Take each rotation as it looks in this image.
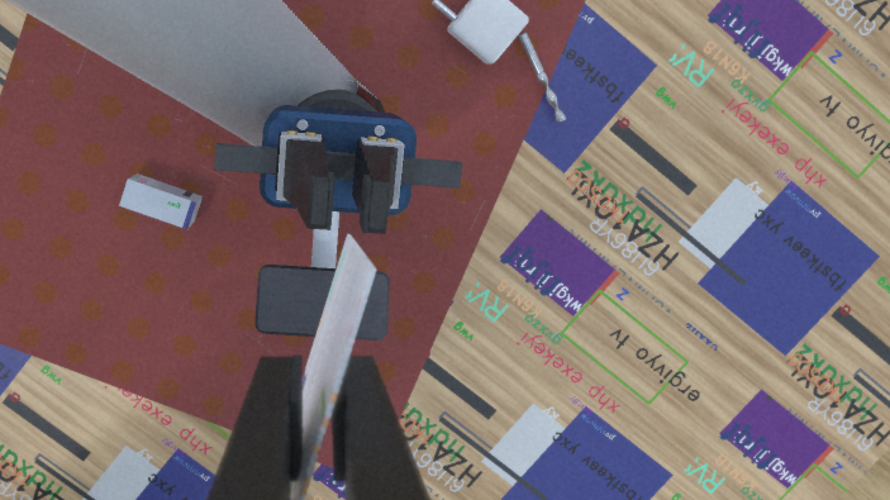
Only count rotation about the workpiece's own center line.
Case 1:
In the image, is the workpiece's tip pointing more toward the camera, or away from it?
Away

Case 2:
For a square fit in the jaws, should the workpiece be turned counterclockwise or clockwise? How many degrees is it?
17.8° counterclockwise

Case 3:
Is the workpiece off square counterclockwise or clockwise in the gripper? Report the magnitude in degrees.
17.8° clockwise
